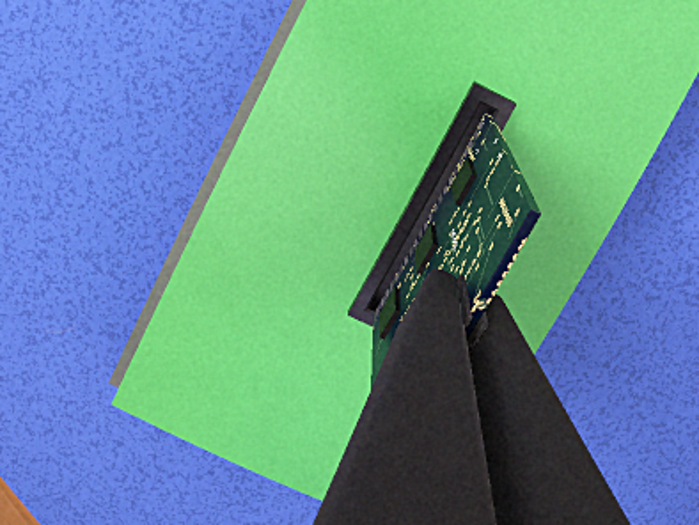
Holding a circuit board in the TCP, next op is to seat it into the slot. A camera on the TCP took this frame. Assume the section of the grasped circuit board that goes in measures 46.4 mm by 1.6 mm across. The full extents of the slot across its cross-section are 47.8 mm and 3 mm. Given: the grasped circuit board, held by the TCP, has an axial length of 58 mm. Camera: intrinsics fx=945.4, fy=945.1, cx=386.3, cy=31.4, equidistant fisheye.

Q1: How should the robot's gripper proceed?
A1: It's lined up and straight, so guide it straight in.

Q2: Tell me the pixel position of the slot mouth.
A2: [430, 214]

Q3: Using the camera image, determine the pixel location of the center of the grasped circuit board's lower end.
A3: [431, 218]

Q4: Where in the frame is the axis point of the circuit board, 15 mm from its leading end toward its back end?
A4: [435, 245]

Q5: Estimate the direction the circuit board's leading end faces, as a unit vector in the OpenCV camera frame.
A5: [0.00, -0.13, 0.99]

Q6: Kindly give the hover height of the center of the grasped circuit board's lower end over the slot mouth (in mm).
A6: 3

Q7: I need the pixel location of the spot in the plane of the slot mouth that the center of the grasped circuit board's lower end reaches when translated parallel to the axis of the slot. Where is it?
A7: [431, 212]
